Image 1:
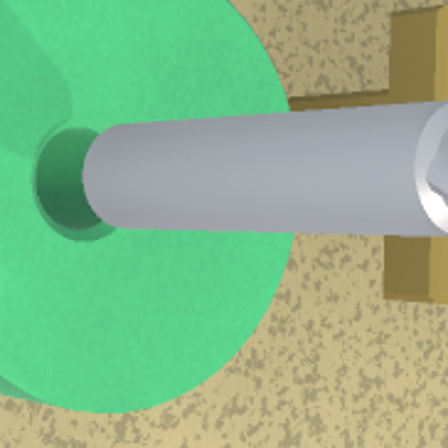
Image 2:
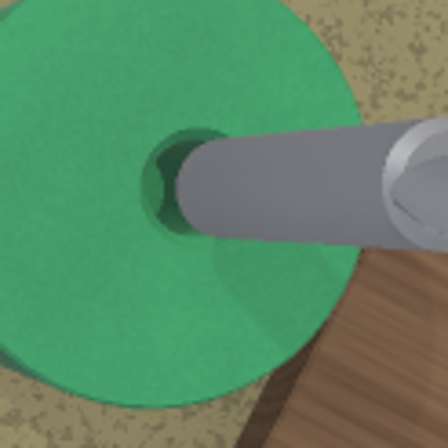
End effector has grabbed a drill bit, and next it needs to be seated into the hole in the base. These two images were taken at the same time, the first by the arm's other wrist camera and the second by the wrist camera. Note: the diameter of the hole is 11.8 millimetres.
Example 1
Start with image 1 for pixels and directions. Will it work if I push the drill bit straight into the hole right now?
Yes. It's lined up and straight, so slide it straight in.
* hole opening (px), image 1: (85, 178)
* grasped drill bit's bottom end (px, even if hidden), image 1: (120, 176)
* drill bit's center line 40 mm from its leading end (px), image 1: (370, 170)
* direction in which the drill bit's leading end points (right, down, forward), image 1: [-0.50, -0.02, 0.86]
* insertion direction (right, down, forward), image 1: [-0.50, -0.02, 0.86]
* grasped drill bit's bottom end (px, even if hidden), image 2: (221, 188)
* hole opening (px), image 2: (198, 188)
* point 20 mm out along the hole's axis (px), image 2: (265, 186)
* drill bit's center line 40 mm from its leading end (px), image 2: (383, 185)
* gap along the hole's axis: 7.2 mm
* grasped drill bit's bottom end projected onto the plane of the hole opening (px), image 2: (198, 189)
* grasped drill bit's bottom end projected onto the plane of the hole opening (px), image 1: (85, 177)
